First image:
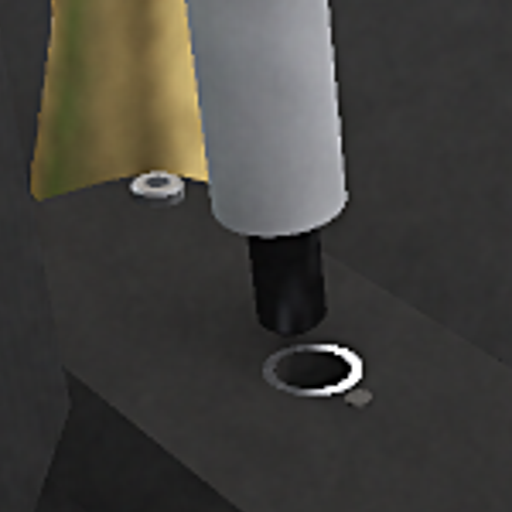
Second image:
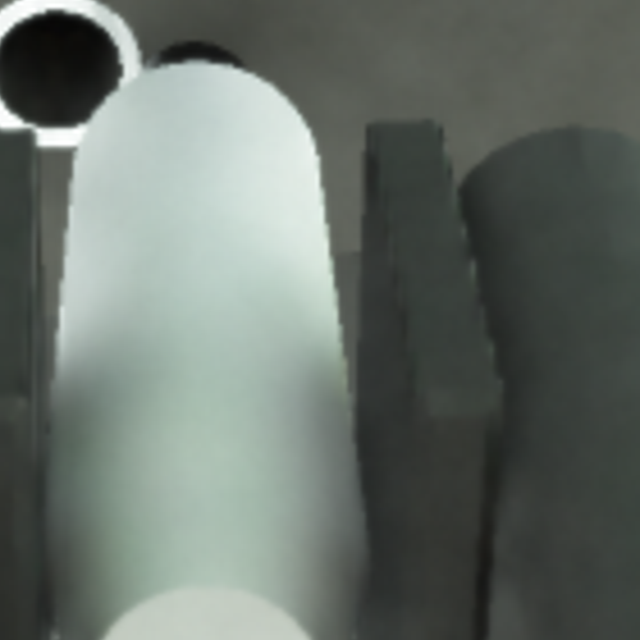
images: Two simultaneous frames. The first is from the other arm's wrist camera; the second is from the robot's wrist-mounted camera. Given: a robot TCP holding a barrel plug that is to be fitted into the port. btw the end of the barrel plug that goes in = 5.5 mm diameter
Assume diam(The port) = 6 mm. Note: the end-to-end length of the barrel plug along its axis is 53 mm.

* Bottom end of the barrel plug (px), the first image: (293, 322)
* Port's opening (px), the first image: (313, 369)
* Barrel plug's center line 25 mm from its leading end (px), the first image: (260, 35)
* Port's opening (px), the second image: (56, 70)
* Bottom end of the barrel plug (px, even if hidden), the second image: (193, 94)
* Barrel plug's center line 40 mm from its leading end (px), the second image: (202, 491)
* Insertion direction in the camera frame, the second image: [0.02, -0.50, 0.87]
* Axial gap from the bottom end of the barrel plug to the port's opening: 0.7 mm
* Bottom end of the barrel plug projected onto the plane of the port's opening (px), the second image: (193, 87)
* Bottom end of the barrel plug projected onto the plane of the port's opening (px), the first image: (293, 330)
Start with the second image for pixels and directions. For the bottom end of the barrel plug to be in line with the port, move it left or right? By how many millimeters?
Left, 6.1 mm
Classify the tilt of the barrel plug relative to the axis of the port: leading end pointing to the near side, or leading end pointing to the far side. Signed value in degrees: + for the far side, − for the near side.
6
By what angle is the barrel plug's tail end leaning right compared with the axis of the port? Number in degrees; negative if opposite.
-1
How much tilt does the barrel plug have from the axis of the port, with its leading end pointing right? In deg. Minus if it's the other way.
1
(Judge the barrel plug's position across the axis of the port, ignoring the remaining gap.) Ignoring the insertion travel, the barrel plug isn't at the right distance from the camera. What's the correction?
Bring it closer to the camera.
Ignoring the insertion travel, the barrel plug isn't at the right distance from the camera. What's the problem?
It's too far from the camera.
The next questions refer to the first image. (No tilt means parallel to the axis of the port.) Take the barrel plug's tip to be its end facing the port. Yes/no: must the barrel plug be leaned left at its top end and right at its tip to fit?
no
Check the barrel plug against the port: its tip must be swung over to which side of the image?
Left
